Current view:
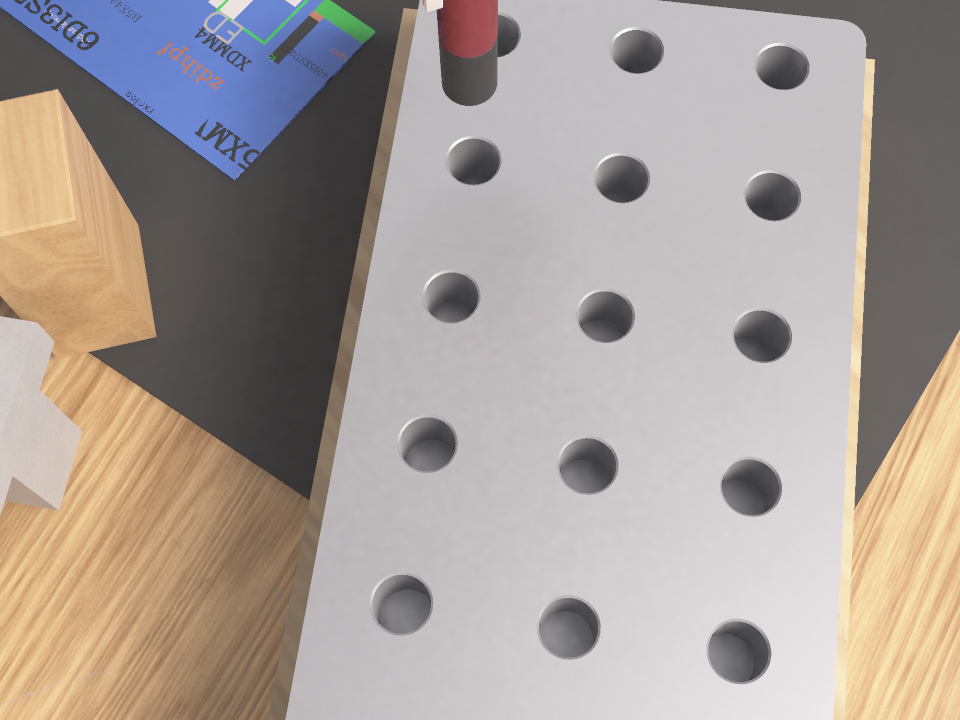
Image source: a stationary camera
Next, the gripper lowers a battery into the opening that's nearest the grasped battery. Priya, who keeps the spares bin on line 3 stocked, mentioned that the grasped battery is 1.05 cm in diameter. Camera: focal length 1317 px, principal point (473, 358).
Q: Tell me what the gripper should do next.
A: It's lined up and straight, so push it straight in.

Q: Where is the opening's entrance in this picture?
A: (473, 160)

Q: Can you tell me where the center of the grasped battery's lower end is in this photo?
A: (469, 82)

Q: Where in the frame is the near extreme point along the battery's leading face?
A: (470, 106)

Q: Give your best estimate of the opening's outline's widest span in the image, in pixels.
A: 52

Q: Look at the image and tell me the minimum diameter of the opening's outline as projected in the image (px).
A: 46

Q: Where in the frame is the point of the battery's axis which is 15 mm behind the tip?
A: (468, 36)

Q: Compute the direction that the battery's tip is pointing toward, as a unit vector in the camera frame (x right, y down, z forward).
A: [0.02, 0.35, 0.94]

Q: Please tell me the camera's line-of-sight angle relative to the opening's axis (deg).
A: 28.8

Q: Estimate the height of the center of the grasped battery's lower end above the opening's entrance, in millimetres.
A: 29.7

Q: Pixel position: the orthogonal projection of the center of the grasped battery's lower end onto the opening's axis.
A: (469, 83)

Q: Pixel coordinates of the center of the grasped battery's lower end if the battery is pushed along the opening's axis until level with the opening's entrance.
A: (473, 159)

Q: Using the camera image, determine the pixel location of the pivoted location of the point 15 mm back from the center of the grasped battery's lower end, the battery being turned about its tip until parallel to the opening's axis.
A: (467, 36)
